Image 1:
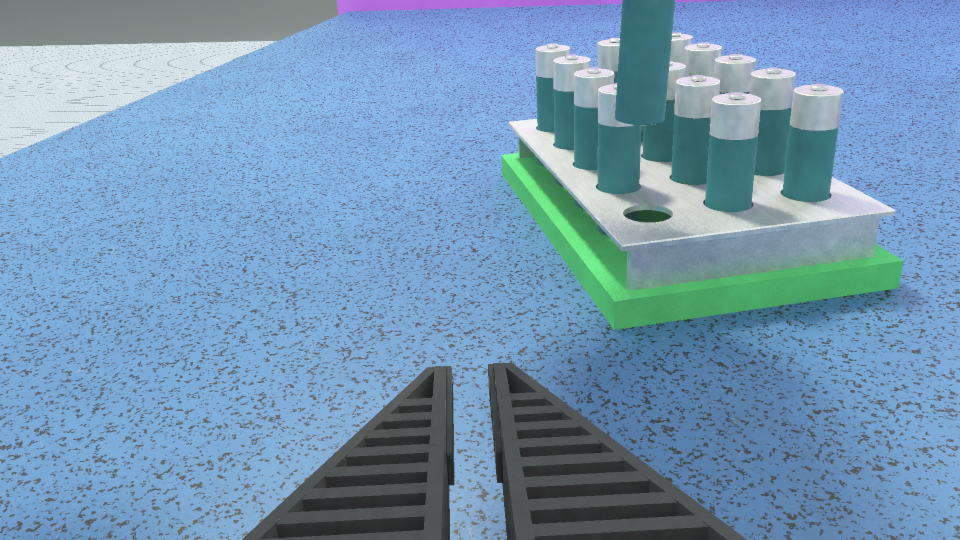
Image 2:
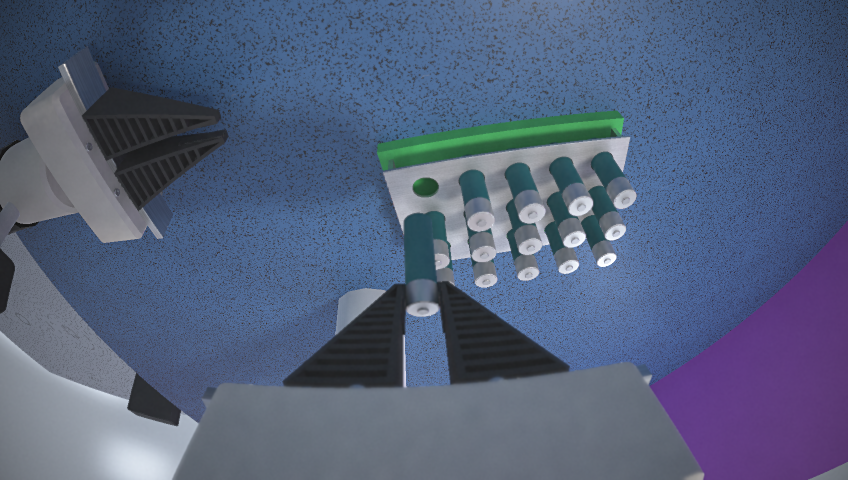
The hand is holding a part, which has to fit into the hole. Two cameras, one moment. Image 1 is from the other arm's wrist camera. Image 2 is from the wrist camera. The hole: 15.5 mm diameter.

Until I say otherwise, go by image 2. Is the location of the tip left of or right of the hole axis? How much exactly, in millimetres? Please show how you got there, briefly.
Tip at [417, 221], hole at [425, 187]
Gap along the axis ≈ 31.9 mm
Pushed straight in, it lands at [415, 181]
Its miss has a component of 9.8 px left
Scale that way ≈ 1.74 px/mm
Offset = 9.8 / 1.74 = 5.6 mm
So: 5.6 mm left
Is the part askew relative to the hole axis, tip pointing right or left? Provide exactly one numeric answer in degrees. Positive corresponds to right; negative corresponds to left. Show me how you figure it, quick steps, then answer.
Tip at [417, 221]
50 mm back along its center line: [422, 309]
If it were straight, that would be at [422, 306]
The difference has a component of 0.5 px right
At about 2.36 px/mm, that's 0.5 / 2.36 = 0.2 mm
Its tail end leans asin(0.2 / 50) = 0° that way
So: 0
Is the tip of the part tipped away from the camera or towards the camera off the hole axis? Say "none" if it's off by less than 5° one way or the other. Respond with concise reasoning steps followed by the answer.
If it were straight, the part would be seen about 46° from end-on
It's seen about 48° from end-on
Its tail end leans 48 - 46 = 2° away from the camera, so its tip points towards the camera
So: none
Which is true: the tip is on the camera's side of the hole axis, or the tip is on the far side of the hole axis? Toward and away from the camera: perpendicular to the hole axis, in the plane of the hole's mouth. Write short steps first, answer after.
Image 2: tip at [417, 221], hole at [425, 187]
Image 1: tip at [639, 119], hole at [647, 213]
Let g be the gap along the axis, d the offset away from image 2's camera, and s the offset to the right in image 2
s ≈ -5.6 mm
In image 2 it looks 16.8 mm out along the axis: 0.65 g + 0.76 d + 0.02 s = 16.8
In image 1 it looks 27.3 mm out along the axis: 0.93 g + 0.09 d + 0.35 s = 27.3
Solving: g = 32.0 mm, d = -5.1 mm
So: Camera's side
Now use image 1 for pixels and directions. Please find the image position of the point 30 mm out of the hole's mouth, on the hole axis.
[651, 119]
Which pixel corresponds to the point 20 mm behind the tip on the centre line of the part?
[644, 49]
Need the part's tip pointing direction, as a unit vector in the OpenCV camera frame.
[0.01, 0.91, 0.42]
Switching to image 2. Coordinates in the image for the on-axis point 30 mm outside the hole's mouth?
[428, 225]
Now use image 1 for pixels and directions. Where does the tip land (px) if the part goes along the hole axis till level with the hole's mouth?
[636, 221]
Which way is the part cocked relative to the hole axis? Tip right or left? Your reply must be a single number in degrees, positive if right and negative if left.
-3
